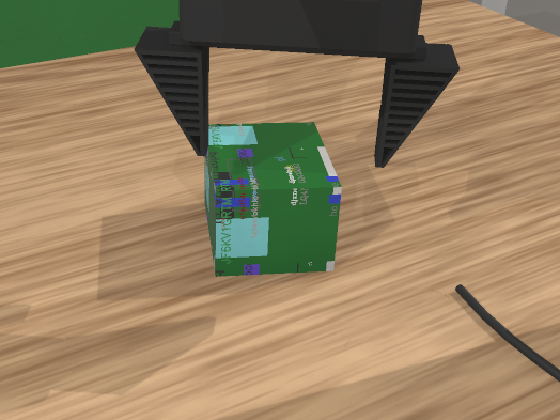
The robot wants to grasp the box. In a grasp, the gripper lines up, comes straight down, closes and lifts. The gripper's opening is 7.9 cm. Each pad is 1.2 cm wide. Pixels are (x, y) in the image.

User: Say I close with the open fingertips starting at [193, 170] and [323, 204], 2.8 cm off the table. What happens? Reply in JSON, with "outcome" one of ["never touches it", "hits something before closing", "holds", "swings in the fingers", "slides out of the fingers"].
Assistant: {"outcome": "hits something before closing"}
